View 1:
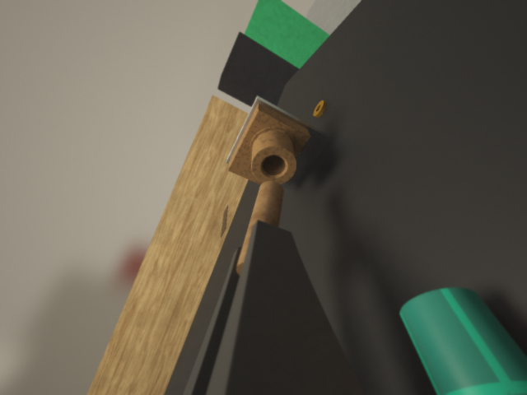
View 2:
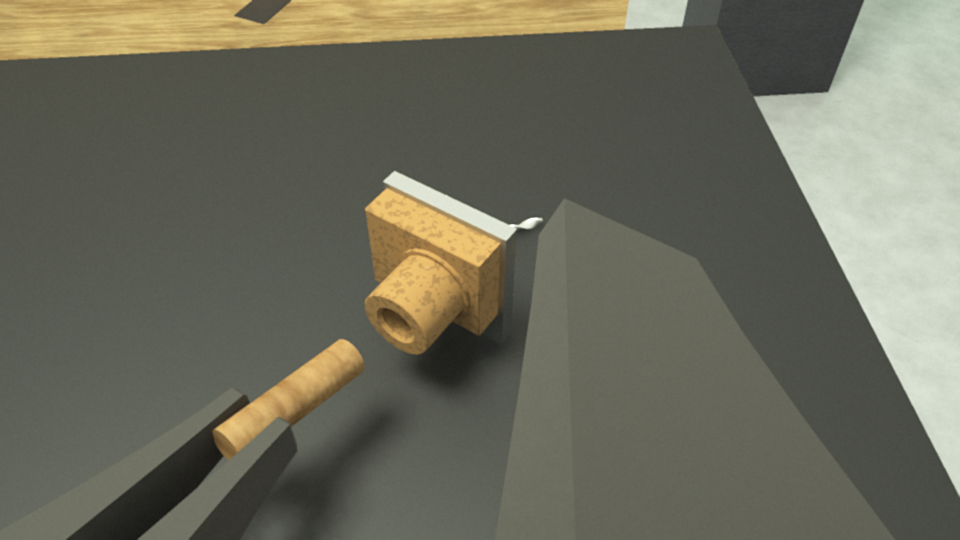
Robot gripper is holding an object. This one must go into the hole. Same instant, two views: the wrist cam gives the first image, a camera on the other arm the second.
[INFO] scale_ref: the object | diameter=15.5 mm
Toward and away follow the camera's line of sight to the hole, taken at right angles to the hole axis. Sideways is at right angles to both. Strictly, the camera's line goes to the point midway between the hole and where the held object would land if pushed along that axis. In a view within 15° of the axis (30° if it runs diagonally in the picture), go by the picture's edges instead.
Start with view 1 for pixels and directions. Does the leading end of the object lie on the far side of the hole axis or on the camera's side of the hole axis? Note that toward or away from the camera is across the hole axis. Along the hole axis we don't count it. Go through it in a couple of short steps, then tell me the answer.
View 1: tip at (271, 190), hole at (274, 166)
View 2: tip at (350, 356), hole at (395, 325)
Let g be the gap along the axis, d the offset away from view 1's camera, and s the offset to the right in view 1
s ≈ -2.8 mm
In view 1 it looks 14.8 mm out along the axis: 0.51 g + 0.86 d + 0.01 s = 14.8
In view 2 it looks 20.4 mm out along the axis: 0.89 g + 0.39 d + 0.22 s = 20.4
Solving: g = 21.7 mm, d = 4.4 mm
=> far side

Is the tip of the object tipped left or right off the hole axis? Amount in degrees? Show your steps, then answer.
Tip at (271, 190)
20 mm back along its center line: (266, 212)
If it were straight, that would be at (272, 212)
The difference has a component of 6.1 px left
At about 1.78 px/mm, that's 6.1 / 1.78 = 3.4 mm
Its tail end leans asin(3.4 / 20) = 10° that way, so its tip points right
=> 10° right
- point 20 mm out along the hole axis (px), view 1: (275, 183)
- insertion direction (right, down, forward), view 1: [-0.01, -0.62, 0.79]
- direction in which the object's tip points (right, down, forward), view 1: [0.16, -0.63, 0.76]
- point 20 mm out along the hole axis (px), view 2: (363, 359)
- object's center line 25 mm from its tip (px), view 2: (300, 393)
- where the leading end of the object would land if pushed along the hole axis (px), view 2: (384, 319)
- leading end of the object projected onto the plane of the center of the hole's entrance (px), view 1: (270, 172)

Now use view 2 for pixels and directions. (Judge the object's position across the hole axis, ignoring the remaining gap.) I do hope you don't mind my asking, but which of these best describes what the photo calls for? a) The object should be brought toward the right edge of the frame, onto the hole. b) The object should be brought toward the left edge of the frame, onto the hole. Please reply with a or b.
a
